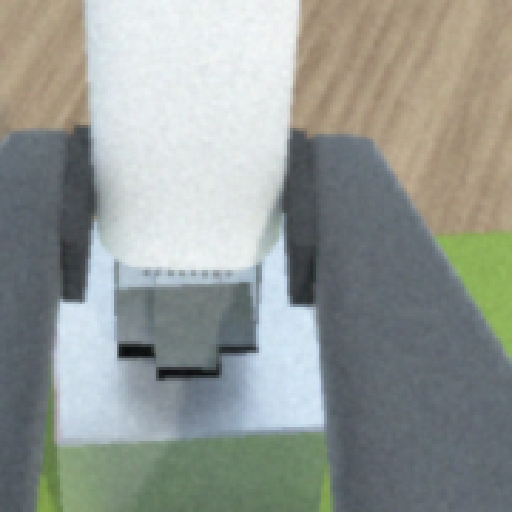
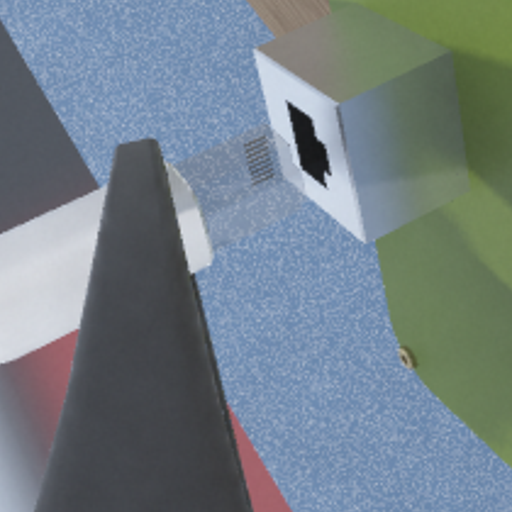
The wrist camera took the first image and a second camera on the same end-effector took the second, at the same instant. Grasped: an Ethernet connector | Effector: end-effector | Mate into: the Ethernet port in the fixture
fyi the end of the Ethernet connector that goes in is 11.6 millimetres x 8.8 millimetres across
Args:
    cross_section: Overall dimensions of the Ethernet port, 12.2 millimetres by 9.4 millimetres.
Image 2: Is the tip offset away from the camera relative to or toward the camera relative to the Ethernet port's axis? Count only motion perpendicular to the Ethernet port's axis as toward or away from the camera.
Toward
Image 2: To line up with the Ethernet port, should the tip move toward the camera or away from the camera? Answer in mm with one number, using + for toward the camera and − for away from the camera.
-1.8
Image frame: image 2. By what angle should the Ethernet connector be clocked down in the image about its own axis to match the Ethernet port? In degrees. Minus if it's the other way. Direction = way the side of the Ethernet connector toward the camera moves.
-5
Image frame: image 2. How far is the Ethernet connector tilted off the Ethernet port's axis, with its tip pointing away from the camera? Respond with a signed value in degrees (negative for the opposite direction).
-1
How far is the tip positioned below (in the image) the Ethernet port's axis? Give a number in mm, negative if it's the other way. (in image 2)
+1.3
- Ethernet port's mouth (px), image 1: (184, 320)
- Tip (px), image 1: (187, 312)
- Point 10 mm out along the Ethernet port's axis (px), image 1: (186, 256)
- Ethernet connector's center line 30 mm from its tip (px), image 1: (190, 84)
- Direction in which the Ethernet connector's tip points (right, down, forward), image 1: [0.01, 0.65, 0.76]
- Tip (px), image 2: (284, 165)
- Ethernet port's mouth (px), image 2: (306, 144)
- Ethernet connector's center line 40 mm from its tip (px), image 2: (22, 289)
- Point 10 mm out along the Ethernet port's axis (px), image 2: (245, 173)
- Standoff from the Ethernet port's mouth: 5.0 mm
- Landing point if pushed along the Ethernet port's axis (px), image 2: (314, 151)
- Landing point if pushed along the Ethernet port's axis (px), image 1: (186, 342)
